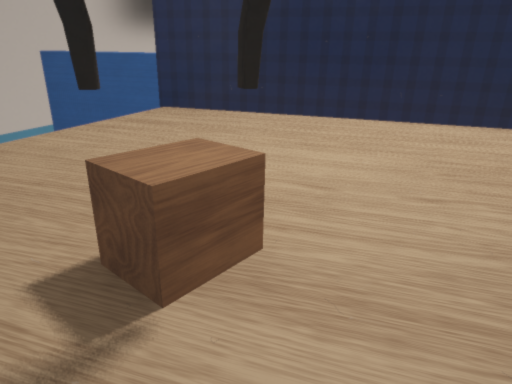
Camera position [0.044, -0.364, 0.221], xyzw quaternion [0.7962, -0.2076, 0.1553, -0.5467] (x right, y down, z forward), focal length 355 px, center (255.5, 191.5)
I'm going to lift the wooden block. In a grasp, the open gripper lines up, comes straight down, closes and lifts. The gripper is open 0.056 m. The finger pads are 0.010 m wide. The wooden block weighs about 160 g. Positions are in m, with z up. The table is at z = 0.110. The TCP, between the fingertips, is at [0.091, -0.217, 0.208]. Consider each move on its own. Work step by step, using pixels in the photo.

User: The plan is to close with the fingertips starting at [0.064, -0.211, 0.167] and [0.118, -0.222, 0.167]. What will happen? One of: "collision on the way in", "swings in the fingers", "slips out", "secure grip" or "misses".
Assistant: Open fingertips: [112, 188] and [239, 177]
Their height above the table: 0.057 m
Way in: clear.
The fingers overlap it by 0.004 m from their tips.
They meet a corner or a slope.
That's too steep for friction to hold.
Answer: slips out

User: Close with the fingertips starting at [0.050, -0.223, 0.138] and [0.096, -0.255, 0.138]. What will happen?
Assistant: Open fingertips: [91, 271] and [226, 280]
Their height above the table: 0.028 m
Way in: clear.
Between the pads: nothing. They close 0.009 m to the side of it.
Answer: The fingers miss it, and close on air.
